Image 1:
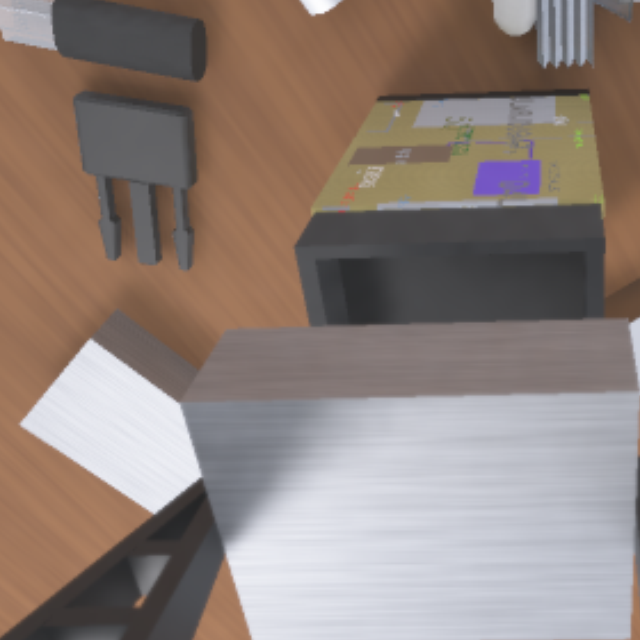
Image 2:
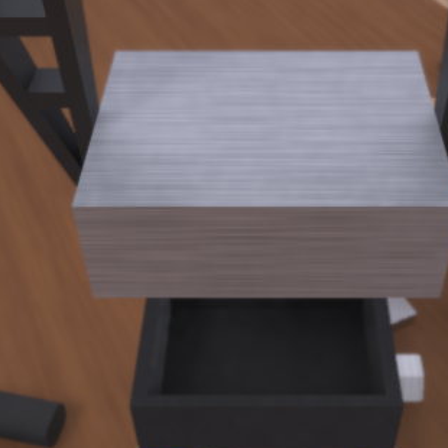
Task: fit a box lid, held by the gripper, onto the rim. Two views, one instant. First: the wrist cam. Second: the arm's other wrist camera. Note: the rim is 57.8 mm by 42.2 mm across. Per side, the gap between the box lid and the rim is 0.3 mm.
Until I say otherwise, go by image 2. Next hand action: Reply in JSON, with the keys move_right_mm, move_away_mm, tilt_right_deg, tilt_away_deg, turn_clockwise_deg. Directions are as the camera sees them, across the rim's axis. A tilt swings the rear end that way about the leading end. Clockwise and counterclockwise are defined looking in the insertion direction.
{"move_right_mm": 0.0, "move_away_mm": 0.0, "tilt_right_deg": 0, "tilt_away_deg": 0, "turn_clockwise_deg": 0}
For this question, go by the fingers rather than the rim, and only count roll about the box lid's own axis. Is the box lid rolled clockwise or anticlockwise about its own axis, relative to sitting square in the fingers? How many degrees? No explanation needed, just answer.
0°
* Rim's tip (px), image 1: (458, 345)
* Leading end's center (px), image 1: (440, 448)
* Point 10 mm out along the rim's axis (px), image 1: (454, 369)
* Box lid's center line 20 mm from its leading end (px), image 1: (427, 522)
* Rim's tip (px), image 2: (266, 324)
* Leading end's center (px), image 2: (266, 209)
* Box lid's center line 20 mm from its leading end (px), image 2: (266, 129)
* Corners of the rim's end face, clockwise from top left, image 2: (152, 256), (380, 256), (404, 406), (129, 406)
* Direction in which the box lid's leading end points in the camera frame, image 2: [0.00, 0.75, 0.66]
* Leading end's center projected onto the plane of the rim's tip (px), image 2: (266, 324)
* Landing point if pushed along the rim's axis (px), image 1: (458, 345)
